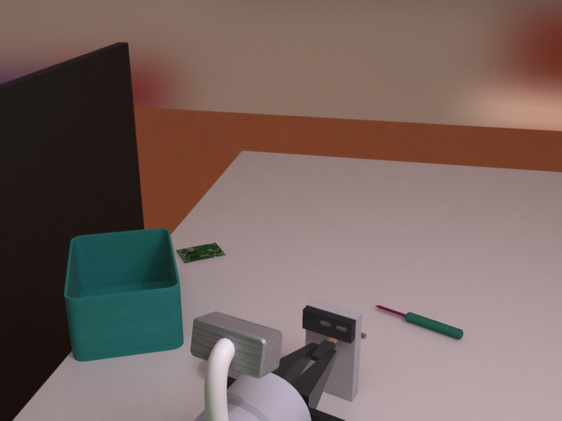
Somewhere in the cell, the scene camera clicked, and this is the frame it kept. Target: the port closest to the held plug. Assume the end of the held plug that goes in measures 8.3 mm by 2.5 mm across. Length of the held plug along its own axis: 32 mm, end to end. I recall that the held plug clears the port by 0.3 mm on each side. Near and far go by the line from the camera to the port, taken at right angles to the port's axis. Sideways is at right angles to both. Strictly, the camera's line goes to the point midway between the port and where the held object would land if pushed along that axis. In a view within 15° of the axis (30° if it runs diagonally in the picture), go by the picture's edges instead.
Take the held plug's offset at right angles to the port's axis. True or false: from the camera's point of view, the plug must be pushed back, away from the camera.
False
